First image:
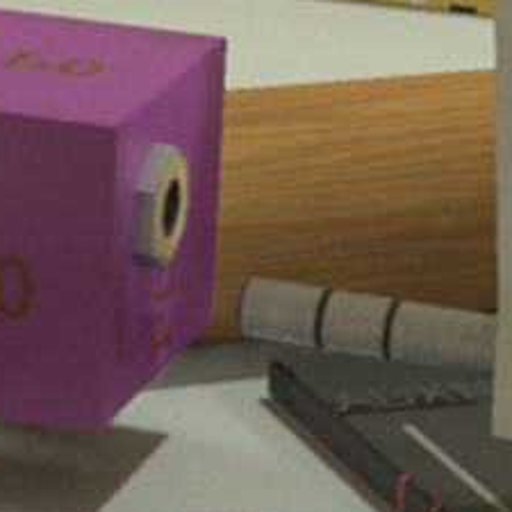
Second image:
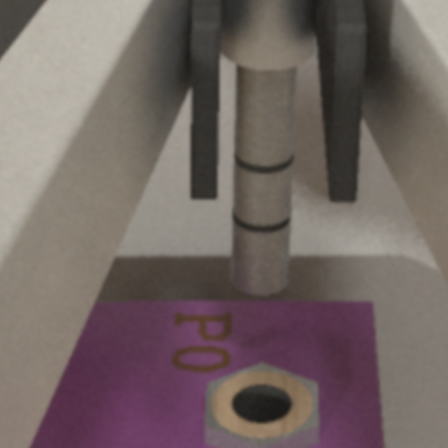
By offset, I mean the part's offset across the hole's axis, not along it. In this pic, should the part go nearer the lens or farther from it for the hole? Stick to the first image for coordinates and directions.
Nearer
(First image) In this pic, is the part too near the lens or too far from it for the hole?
Too far
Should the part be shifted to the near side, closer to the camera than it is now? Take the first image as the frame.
Yes
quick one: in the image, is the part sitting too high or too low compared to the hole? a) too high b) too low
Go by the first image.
b
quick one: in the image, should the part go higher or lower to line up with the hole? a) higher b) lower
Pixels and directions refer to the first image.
a
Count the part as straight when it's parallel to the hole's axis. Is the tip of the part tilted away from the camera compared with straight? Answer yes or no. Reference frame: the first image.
yes
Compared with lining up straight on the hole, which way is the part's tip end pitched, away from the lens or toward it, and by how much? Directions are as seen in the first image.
Away from the lens, 2°
